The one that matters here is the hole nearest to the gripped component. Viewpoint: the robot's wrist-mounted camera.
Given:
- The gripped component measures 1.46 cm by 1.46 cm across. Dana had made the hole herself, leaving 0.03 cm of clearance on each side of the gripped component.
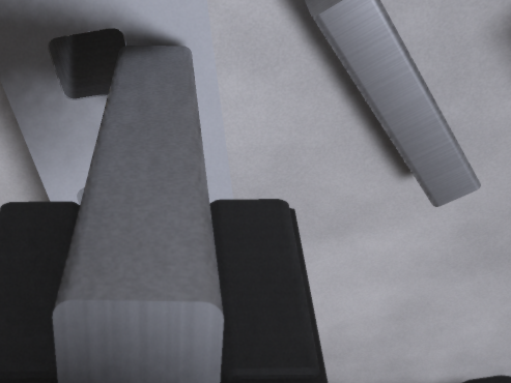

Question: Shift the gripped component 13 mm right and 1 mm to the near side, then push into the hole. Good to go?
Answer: Not yet. That move goes the wrong way. Swing the gripped component's back end 3 degrees right and 17 degrees to the far side, pivoting on its leading end. Roll it 10 degrees counterclockwise, as seen from its back end. Move the gripped component 13 mm left and 1 mm to the near side. Then push it straight in.

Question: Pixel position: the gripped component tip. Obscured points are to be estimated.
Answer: [155, 81]

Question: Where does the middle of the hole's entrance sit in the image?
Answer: [92, 65]

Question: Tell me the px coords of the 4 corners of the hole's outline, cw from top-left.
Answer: [45, 40], [121, 27], [136, 89], [66, 100]

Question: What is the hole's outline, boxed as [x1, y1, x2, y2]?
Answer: [45, 27, 136, 100]

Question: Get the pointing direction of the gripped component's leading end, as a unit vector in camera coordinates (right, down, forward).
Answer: [0.03, -0.44, 0.90]

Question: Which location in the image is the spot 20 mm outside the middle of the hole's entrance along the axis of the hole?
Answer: [87, 127]

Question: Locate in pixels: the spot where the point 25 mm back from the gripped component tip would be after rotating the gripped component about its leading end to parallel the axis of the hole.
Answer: [159, 164]

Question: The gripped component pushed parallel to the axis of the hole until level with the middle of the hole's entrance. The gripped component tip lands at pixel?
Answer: [154, 70]
